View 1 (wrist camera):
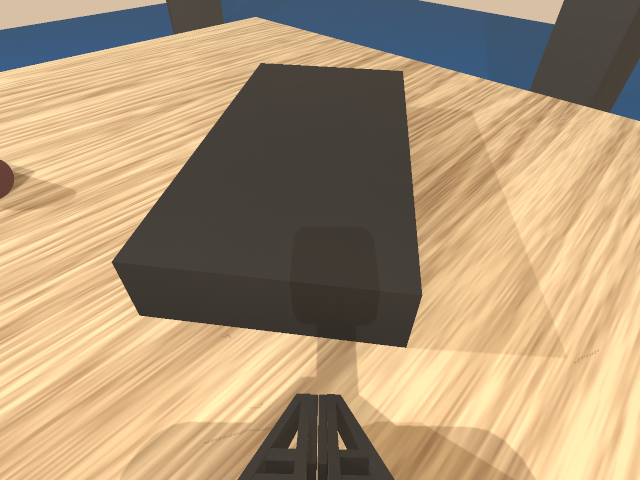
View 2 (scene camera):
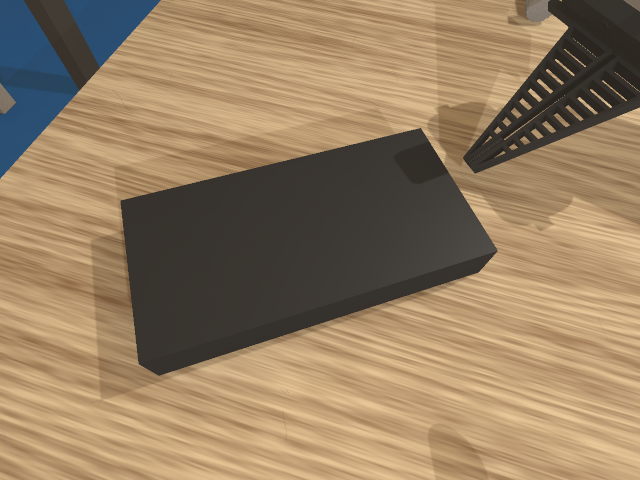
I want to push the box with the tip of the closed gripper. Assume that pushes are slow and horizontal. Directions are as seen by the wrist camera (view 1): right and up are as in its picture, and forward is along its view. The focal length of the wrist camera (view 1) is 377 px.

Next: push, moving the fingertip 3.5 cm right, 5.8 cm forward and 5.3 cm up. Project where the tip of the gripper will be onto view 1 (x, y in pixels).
(393, 237)

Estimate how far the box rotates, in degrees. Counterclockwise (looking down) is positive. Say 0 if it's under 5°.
14

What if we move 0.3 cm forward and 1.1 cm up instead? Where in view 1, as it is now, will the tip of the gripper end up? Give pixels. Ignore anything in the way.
(318, 366)

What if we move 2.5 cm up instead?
(318, 325)
